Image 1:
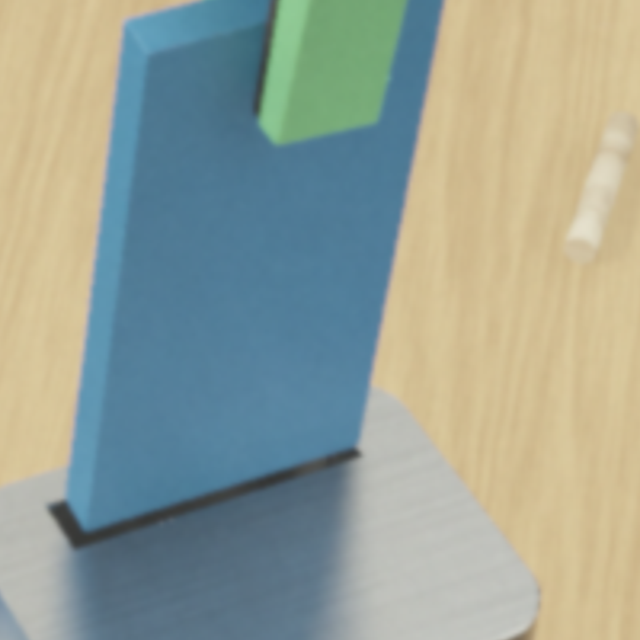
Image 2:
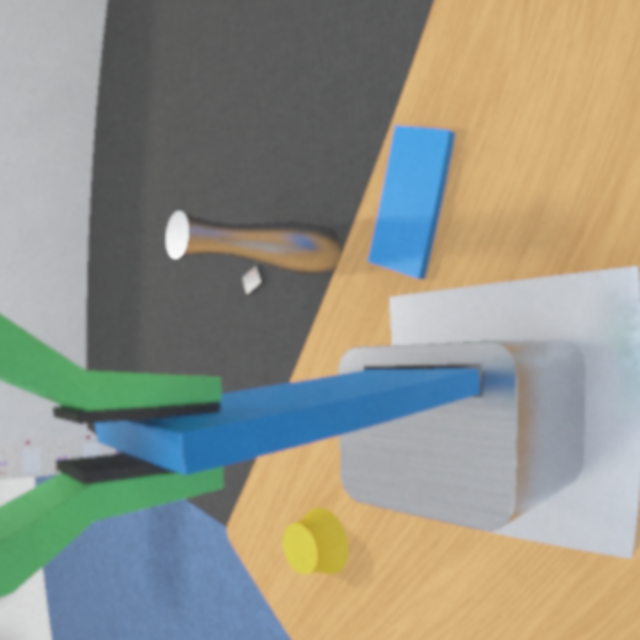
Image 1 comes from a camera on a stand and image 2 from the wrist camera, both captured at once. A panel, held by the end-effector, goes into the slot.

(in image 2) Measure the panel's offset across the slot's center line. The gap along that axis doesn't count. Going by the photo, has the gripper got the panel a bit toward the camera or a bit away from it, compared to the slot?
A bit toward the camera, 1 mm.
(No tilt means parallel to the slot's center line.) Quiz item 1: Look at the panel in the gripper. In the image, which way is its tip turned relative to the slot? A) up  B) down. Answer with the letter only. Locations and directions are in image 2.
A
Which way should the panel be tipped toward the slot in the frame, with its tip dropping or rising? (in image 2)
dropping
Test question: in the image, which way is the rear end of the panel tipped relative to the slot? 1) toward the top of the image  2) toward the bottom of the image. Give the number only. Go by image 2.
2
